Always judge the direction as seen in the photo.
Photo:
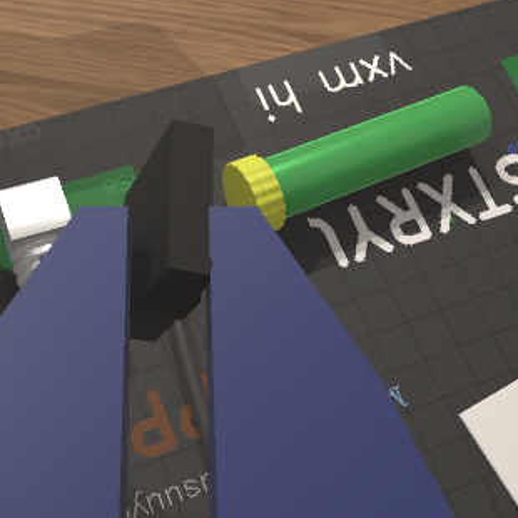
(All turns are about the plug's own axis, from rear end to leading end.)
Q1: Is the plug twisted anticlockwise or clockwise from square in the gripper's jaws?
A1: clockwise
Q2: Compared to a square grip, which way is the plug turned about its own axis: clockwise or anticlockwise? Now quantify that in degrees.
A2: 19° clockwise
